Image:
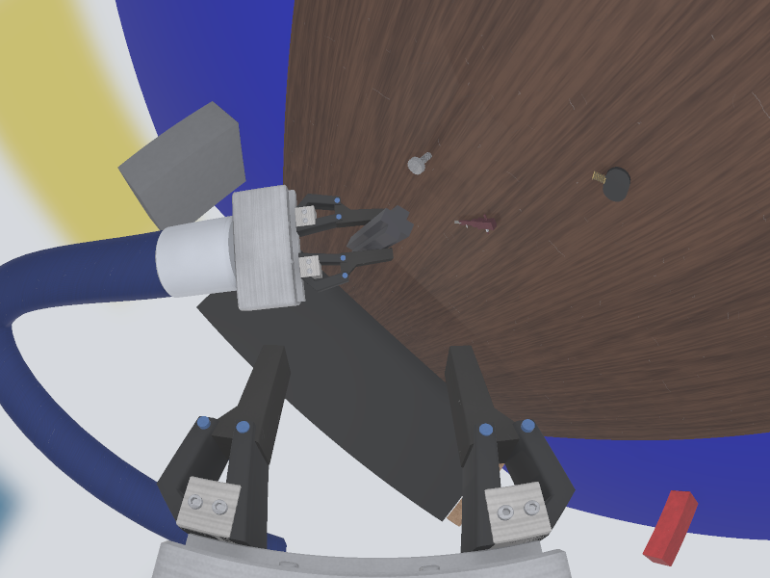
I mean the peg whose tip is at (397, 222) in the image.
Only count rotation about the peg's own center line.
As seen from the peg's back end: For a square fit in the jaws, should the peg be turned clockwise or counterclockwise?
Clockwise

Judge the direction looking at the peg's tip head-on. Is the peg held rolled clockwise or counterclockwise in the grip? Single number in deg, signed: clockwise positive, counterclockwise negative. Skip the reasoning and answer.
32

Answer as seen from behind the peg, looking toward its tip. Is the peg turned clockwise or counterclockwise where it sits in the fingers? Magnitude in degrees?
Counterclockwise, 32 degrees

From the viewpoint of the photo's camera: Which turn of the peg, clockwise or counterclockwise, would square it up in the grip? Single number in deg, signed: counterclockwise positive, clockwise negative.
32

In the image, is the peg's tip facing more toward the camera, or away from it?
Toward
